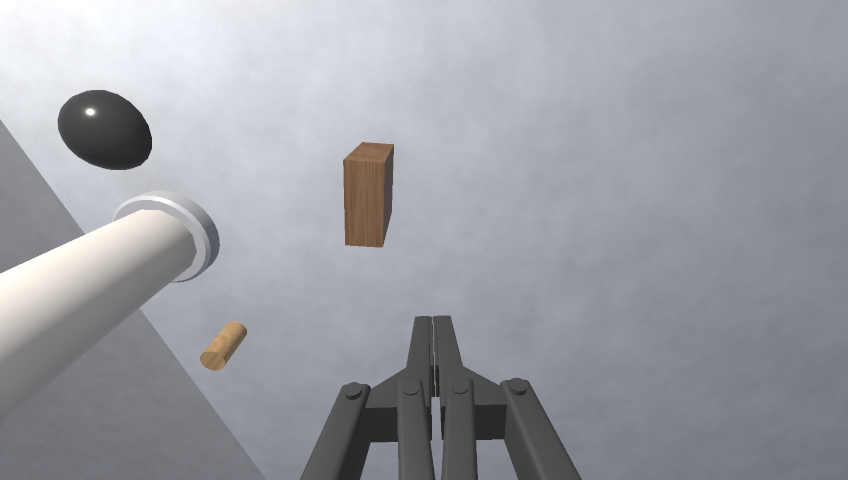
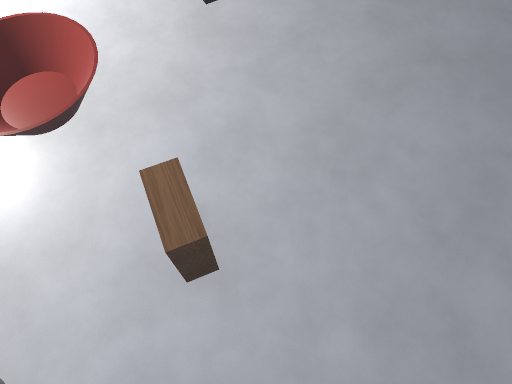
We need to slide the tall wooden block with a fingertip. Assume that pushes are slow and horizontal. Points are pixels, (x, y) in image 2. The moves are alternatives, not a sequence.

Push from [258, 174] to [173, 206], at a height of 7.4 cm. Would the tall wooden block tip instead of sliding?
Yes

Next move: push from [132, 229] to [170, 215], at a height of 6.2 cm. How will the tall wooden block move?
It starts to tip over.
